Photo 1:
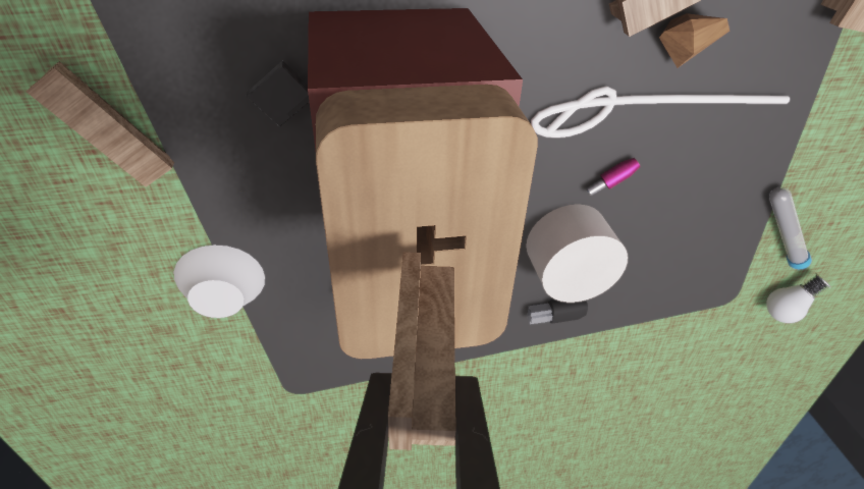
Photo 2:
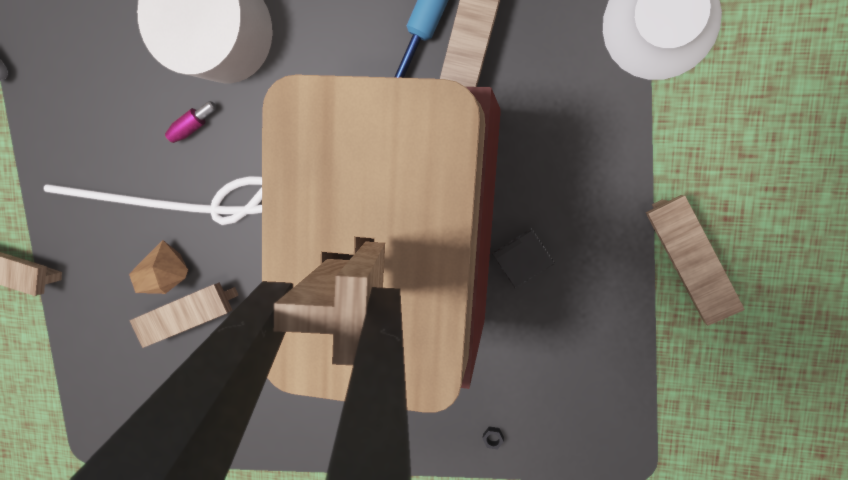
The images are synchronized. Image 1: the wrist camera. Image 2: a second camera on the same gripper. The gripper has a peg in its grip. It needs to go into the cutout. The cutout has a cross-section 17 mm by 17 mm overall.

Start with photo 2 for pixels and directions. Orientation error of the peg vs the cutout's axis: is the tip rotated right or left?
left

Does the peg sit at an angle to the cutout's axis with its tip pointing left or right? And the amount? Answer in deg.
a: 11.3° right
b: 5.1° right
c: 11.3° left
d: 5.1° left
c

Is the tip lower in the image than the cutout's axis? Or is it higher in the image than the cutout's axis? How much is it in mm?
higher, 1 mm

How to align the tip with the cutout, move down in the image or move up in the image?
down

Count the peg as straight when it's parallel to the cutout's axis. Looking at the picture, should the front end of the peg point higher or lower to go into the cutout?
higher

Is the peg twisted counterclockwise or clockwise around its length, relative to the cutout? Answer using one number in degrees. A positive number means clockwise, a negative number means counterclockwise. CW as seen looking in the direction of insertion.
0.0

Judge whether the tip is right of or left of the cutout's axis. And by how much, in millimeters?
right, 6 mm

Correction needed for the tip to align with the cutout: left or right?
left
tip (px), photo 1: (428, 271)
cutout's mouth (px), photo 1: (441, 244)
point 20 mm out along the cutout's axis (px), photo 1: (452, 284)
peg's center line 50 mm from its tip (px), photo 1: (423, 409)
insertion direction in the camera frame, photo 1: [-0.17, -0.63, 0.76]
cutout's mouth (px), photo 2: (347, 263)
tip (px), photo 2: (355, 269)
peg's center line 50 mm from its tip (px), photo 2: (326, 310)
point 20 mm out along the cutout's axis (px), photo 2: (323, 277)
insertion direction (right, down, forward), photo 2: [0.18, -0.15, 0.97]
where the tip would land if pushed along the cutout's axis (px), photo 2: (366, 261)
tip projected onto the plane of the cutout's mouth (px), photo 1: (422, 248)

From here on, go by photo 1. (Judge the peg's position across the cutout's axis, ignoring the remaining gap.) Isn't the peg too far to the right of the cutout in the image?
No

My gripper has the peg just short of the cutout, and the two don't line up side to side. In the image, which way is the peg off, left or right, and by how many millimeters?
Left, 6 mm

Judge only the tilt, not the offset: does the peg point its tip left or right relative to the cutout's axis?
right

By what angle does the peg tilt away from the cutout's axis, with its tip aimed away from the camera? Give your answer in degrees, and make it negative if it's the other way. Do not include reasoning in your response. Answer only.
-0.8
